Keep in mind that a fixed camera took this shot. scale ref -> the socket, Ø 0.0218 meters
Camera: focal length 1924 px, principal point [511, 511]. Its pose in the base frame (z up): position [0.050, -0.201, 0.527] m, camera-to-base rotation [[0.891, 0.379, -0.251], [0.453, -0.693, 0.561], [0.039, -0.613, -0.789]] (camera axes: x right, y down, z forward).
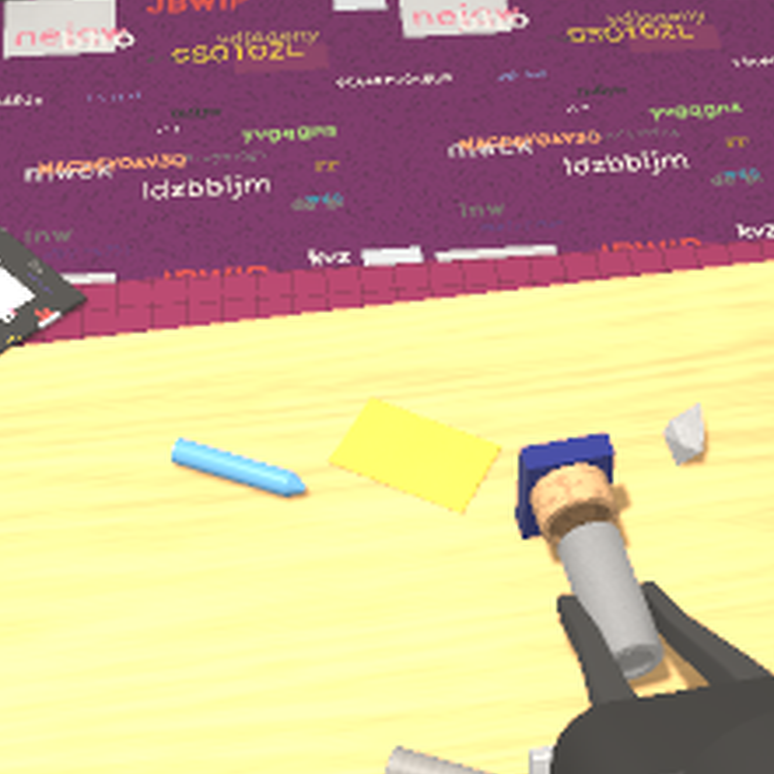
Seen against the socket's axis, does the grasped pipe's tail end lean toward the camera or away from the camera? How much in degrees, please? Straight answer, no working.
0 degrees

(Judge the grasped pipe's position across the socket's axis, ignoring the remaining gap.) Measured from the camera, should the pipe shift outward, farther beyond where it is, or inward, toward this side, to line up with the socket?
Inward

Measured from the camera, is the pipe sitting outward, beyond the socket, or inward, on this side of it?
Outward

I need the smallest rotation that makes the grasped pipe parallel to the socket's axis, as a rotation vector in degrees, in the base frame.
[0, 0, -1]

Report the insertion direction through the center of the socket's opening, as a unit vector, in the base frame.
[-0.66, 0.75, 0.00]

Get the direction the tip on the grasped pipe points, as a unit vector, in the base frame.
[-0.67, 0.74, 0.00]

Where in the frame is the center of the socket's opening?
[580, 523]

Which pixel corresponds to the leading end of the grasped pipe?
[588, 542]

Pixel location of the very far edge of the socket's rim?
[586, 541]

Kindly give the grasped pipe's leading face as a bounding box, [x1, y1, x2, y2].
[557, 522, 619, 562]

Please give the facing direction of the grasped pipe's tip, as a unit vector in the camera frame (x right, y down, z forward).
[-0.26, -0.77, 0.58]

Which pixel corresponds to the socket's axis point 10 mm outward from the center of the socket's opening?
[588, 547]

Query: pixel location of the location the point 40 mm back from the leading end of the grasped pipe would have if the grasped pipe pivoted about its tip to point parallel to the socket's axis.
[623, 640]

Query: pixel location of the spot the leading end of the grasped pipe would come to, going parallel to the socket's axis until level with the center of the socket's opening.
[585, 532]
